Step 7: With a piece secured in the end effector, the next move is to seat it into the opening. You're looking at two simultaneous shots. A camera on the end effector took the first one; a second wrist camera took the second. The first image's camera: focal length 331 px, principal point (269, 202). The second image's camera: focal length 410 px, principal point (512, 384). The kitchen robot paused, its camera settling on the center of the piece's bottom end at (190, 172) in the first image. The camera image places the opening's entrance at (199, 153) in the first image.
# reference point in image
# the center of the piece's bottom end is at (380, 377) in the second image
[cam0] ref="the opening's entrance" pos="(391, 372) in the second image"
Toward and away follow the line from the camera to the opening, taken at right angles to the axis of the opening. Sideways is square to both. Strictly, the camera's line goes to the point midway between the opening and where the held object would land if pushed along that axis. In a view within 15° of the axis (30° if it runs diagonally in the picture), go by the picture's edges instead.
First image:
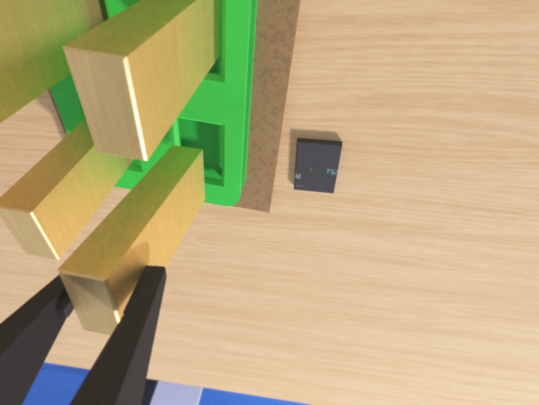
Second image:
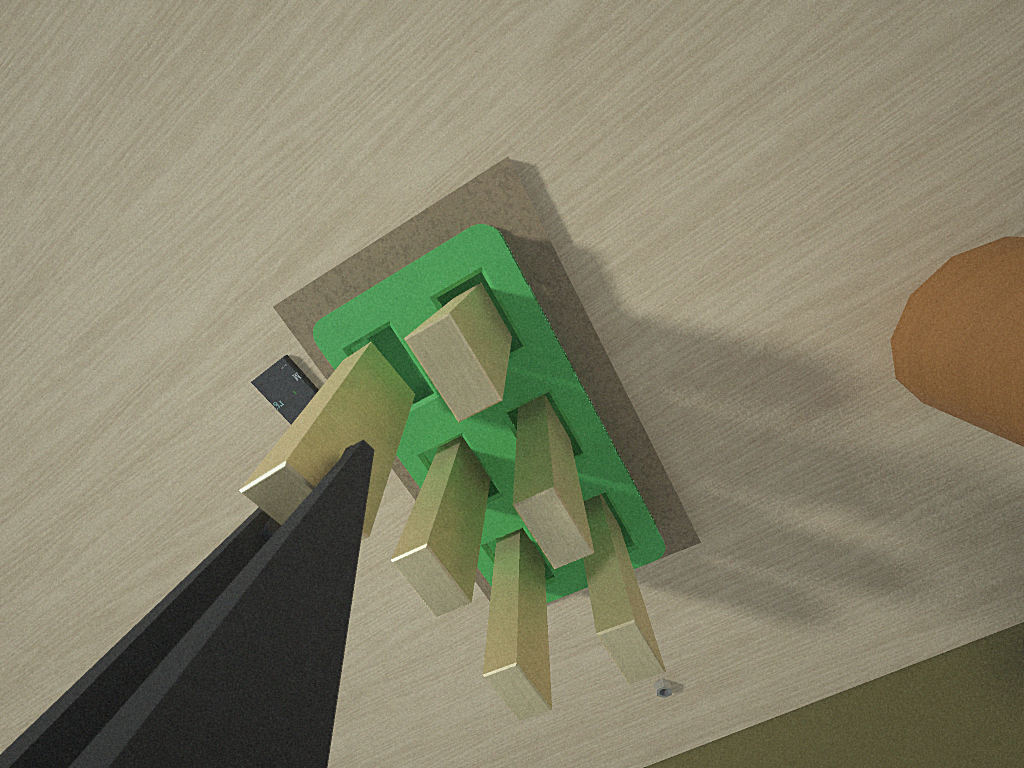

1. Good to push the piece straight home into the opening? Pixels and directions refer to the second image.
No. Swing the piece's tail end 6° to the left and 6° toward the top of the picture, pivoting on its tip. Roll it 3° clockwise, as seen from its tail end. Then slide it straight in.
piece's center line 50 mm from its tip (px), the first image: (139, 242)
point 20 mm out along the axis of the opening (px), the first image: (186, 179)
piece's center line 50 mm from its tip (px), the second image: (342, 447)
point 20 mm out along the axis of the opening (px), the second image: (375, 388)
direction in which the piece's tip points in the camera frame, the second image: [-0.07, -0.43, 0.90]
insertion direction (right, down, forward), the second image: [0.04, -0.33, 0.94]
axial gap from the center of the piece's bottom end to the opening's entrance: 12.7 mm
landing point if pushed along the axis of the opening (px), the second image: (390, 367)
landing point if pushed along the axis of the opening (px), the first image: (198, 157)
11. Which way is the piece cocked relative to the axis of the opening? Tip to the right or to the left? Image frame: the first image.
right
